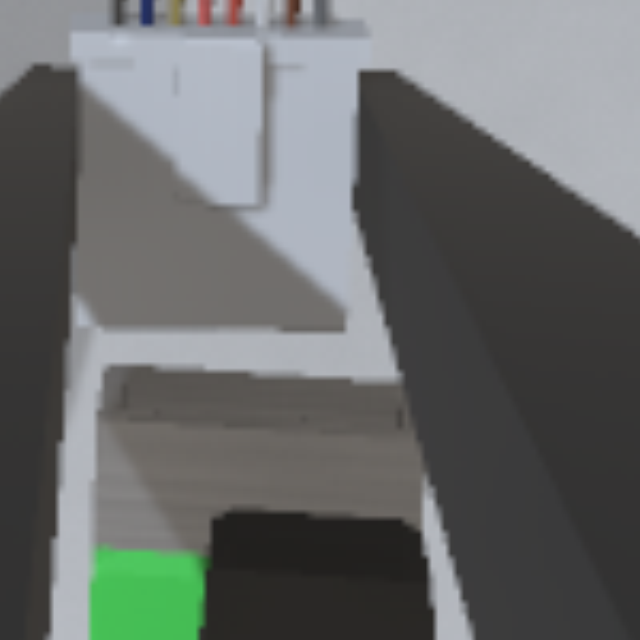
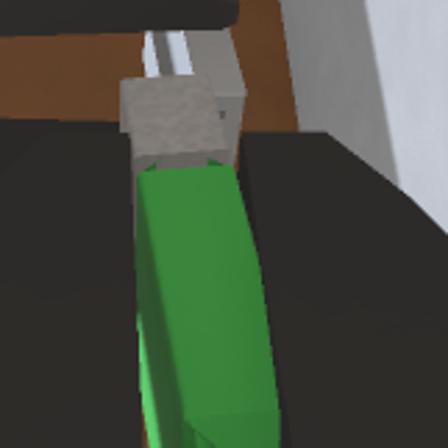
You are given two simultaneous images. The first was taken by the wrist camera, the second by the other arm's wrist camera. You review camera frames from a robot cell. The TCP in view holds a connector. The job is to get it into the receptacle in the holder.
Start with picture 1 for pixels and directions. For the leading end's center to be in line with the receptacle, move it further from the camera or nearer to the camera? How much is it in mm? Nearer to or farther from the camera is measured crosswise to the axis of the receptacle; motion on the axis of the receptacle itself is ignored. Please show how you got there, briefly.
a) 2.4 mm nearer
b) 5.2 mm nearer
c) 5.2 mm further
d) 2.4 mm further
Picture 1: leading end at (209, 317), receptacle at (261, 400)
Picture 2: leading end at (210, 171), receptacle at (161, 170)
Let g be the gap along the axis, d the offset away from picture 1's camera, and s the offset to the right in picture 1
s ≈ -3.9 mm
In picture 1 it looks 5.4 mm out along the axis: 0.88 g + 0.48 d + 0.01 s = 5.4
In picture 2 it looks 4.5 mm across the axis (right is positive): 0.99 d + 0.16 s = 4.5
Solving: g = 3.4 mm, d = 5.2 mm
So: b
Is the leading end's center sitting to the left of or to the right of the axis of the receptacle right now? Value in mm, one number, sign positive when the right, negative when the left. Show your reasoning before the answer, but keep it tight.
Leading end at (209, 317), receptacle at (261, 400)
Gap along the axis ≈ 3.3 mm
Pushed straight in, it lands at (207, 360)
Its miss has a component of 55.6 px to the left
Scale that way ≈ 14.24 px/mm
Offset = 55.6 / 14.24 = 3.9 mm
So: -3.9
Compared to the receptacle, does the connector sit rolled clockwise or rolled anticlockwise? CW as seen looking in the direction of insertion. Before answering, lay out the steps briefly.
Across its leading end, its midline runs from (77, 315) to (342, 320)
Matched to the receptacle, that would run from (77, 311) to (343, 324)
So it's rolled about 4° anticlockwise
So: Anticlockwise
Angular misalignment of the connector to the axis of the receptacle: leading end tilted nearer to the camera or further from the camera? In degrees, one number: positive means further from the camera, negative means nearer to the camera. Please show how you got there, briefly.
Leading end at (209, 317)
20 mm back along its center line: (218, 48)
If it were straight, that would be at (222, 50)
The difference has a component of 1.8 px further from the camera
At about 4.52 px/mm, that's 1.8 / 4.52 = 0.4 mm
Its back end leans asin(0.4 / 20) = 1° that way, so its leading end points nearer to the camera
So: -1
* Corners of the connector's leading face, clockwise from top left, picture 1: (77, 301), (339, 306), (346, 334), (76, 329)
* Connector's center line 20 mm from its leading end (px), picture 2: (181, 43)
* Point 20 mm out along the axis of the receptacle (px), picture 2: (132, 35)
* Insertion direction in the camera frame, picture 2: [0.10, 0.61, -0.78]
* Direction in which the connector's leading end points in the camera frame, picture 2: [0.08, 0.60, -0.79]
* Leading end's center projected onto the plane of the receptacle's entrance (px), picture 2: (216, 196)
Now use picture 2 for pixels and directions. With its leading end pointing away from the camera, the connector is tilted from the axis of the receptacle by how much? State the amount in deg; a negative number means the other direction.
-1
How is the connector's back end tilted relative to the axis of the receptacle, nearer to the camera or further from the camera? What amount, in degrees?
Further, 1 deg
